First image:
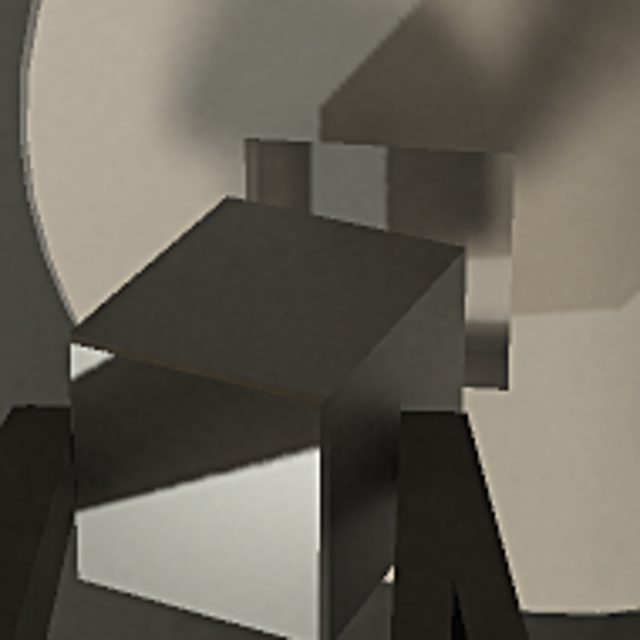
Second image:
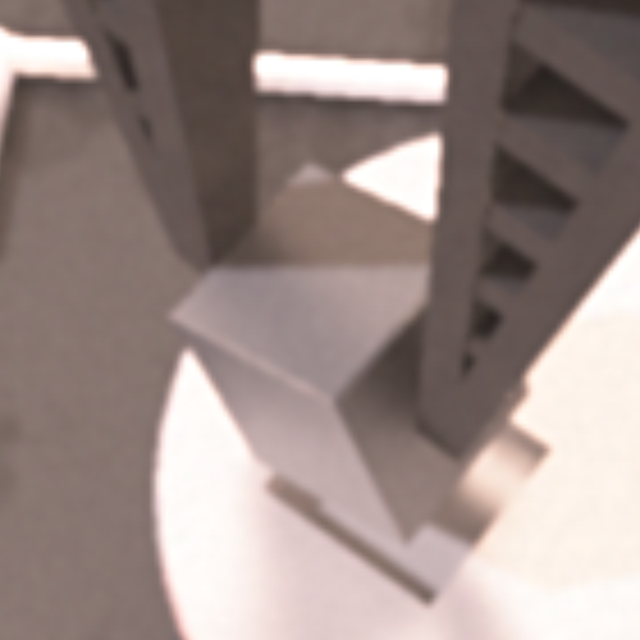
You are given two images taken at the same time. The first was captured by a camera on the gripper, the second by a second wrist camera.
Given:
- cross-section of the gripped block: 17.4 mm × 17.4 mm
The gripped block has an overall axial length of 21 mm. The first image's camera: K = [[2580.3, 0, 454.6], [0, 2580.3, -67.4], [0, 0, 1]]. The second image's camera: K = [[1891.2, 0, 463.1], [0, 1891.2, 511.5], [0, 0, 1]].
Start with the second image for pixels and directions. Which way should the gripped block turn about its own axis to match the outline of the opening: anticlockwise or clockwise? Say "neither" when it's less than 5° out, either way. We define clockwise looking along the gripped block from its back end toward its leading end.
neither
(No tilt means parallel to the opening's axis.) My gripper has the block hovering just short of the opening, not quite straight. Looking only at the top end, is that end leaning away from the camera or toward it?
Away from the camera.
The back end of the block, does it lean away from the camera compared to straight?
Yes
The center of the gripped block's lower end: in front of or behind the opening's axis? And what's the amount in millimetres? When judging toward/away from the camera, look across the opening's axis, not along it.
0.2 mm behind
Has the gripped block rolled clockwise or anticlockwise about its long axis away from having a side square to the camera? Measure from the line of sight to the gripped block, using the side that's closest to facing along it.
anticlockwise
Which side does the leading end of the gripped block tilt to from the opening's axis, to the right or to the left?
right
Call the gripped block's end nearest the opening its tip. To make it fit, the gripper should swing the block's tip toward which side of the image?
Left
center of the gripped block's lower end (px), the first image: (346, 335)
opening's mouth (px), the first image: (378, 266)
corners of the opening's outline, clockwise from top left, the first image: (244, 138), (514, 154), (508, 390), (248, 372)
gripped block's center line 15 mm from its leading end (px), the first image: (243, 444)
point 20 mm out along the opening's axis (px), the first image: (337, 420)
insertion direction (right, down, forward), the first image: [0.10, -0.36, 0.93]
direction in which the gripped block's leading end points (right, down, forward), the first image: [0.39, -0.32, 0.86]
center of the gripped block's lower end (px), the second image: (392, 429)
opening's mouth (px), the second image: (408, 468)
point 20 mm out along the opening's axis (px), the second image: (402, 375)
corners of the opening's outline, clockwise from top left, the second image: (388, 336), (553, 448), (429, 607), (261, 488)
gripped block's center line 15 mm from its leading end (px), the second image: (343, 325)
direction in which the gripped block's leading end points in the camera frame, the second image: [0.23, 0.51, 0.83]
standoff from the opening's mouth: 8.6 mm
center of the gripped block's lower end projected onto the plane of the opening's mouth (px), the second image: (395, 467)
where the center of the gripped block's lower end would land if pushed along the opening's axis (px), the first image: (364, 272)
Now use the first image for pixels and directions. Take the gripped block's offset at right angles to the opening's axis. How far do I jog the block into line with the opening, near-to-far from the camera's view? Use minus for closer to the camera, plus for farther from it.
-0.8 mm
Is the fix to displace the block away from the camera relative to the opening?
No
